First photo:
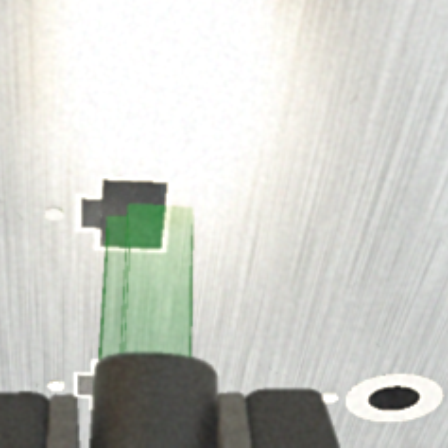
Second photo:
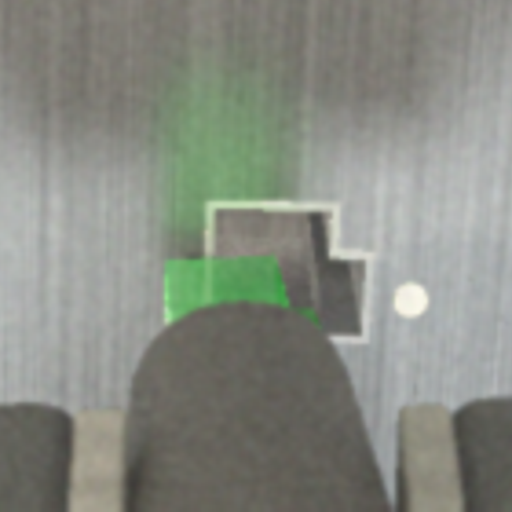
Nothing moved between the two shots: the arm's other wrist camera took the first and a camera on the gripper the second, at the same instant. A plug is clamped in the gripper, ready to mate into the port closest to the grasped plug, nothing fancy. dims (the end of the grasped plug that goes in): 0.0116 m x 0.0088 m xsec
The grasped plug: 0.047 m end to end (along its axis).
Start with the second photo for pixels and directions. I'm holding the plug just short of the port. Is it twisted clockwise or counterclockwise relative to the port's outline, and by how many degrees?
Counterclockwise, 3 degrees.
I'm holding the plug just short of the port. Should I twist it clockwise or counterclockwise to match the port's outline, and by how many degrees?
Clockwise, 3 degrees.
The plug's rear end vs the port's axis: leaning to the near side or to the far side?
near side
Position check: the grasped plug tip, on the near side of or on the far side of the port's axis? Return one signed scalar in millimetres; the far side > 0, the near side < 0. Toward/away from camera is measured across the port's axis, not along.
1.8
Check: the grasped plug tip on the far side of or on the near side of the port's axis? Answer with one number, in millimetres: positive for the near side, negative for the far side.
-1.8
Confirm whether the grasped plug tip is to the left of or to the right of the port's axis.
left
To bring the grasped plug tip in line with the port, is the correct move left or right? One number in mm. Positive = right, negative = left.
3.0
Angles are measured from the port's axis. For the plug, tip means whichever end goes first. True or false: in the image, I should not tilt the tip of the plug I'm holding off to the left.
True
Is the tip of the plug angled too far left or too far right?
Too far left
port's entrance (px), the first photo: (132, 215)
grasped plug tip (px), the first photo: (160, 225)
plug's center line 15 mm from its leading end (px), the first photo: (155, 375)
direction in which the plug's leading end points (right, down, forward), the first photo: [0.06, -0.83, 0.56]
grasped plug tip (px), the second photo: (222, 353)
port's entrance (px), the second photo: (269, 295)
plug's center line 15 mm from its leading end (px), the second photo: (242, 467)
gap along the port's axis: 2.7 mm
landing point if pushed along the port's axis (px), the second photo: (221, 324)
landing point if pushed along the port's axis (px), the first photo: (160, 204)
